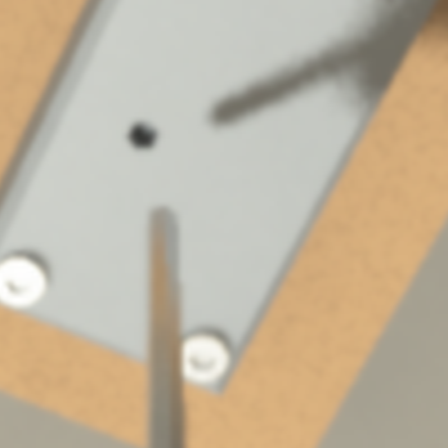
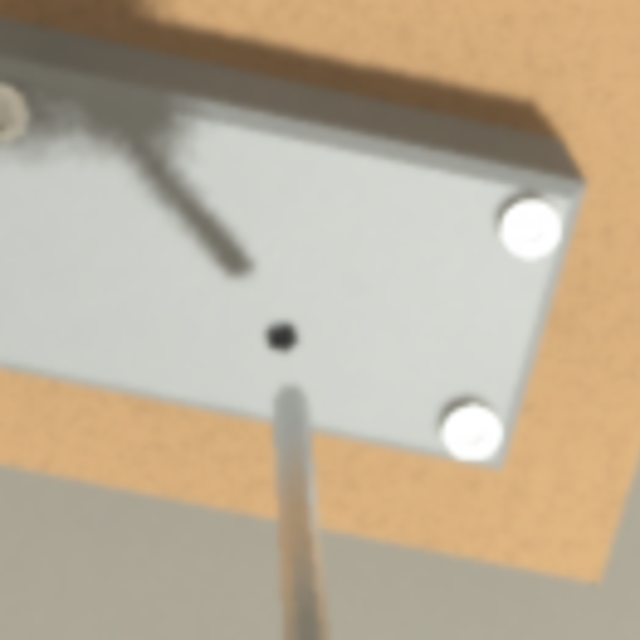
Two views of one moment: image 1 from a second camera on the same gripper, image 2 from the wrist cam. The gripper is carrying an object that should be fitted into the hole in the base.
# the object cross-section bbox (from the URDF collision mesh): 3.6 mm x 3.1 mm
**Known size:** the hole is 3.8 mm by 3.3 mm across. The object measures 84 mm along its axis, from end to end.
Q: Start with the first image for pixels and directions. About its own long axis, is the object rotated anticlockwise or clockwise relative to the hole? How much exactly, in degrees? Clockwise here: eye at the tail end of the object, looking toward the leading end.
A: Unclear from this view: probably between 2° anticlockwise and 38° anticlockwise. I'd look again from closer, or from another side.

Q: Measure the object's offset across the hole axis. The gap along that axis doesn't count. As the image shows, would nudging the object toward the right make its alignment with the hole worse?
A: Yes

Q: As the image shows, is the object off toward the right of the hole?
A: Yes

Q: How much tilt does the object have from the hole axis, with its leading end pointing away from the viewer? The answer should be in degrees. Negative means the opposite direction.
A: -1

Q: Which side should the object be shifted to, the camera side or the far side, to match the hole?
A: The camera side, 1.1 mm.

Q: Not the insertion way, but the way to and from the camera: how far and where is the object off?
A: 1.1 mm too far from the camera

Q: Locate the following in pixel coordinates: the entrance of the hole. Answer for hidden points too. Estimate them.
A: (143, 135)

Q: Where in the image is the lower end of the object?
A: (162, 218)

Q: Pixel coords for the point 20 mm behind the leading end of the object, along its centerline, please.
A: (163, 307)

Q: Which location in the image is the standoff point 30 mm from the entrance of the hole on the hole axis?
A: (143, 244)

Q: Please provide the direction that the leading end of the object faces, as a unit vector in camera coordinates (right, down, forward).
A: [0.01, -0.31, 0.95]

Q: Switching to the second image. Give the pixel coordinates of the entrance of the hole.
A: (281, 336)

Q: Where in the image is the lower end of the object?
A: (290, 399)

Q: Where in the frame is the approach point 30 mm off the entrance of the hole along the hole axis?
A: (285, 458)

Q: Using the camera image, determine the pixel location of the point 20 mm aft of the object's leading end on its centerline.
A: (296, 494)

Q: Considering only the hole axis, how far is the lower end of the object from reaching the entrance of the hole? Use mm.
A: 21.4 mm

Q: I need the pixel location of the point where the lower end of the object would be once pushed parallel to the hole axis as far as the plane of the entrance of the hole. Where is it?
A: (287, 318)

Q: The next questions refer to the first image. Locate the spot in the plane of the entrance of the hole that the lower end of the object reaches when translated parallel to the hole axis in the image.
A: (159, 144)
